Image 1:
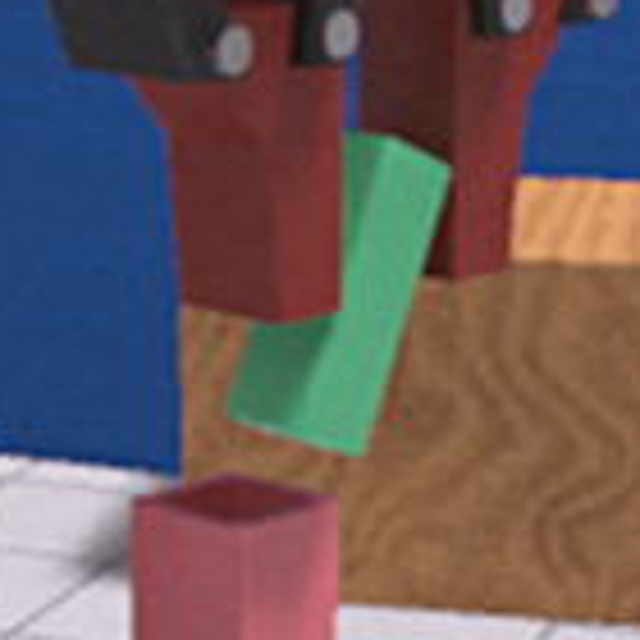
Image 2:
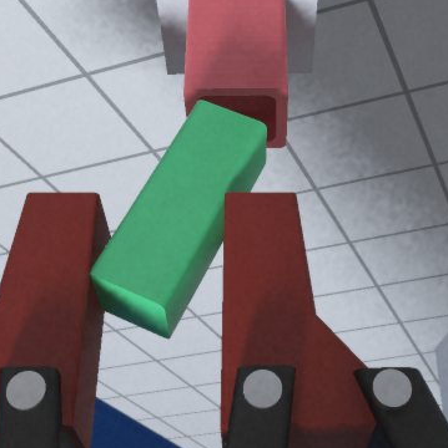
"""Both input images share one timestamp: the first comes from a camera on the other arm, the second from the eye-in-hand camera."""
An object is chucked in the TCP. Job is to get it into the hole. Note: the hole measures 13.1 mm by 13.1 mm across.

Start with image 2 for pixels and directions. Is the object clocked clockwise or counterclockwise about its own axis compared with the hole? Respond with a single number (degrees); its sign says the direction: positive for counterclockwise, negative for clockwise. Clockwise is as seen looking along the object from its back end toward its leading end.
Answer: -1
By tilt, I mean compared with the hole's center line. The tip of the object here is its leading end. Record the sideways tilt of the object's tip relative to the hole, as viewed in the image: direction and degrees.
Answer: Right, 25°
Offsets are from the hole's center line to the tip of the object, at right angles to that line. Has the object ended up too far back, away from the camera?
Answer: No
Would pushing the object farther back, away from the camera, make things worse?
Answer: No
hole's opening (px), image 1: [233, 499]
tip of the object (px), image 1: [293, 436]
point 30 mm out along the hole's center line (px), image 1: [234, 227]
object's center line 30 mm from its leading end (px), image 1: [376, 165]
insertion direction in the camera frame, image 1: [0.01, 0.96, 0.29]
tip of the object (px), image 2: [232, 133]
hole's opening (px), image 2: [237, 119]
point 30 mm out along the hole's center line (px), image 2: [235, 283]
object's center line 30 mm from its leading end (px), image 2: [136, 296]
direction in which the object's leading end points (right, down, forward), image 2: [0.41, -0.75, 0.52]
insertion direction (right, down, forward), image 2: [-0.01, -0.83, 0.56]
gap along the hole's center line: 8.6 mm
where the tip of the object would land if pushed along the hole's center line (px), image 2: [232, 89]
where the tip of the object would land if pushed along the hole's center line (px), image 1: [292, 514]
